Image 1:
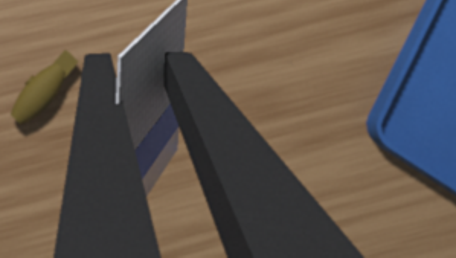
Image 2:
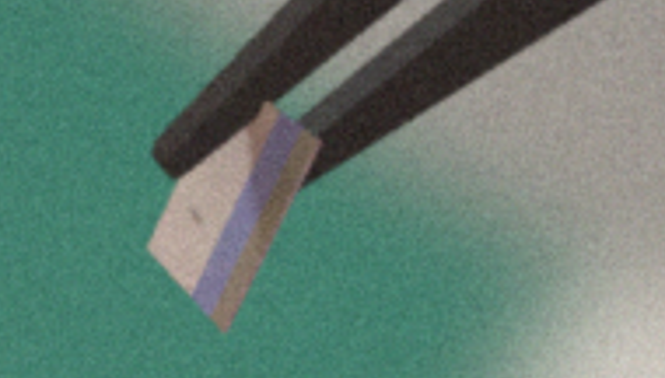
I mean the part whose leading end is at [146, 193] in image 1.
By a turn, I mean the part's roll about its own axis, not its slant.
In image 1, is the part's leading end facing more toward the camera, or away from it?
away
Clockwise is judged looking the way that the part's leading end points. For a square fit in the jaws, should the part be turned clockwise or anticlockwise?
anticlockwise
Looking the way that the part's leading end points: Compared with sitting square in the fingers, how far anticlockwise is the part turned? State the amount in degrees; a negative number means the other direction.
-30
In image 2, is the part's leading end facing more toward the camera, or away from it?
toward
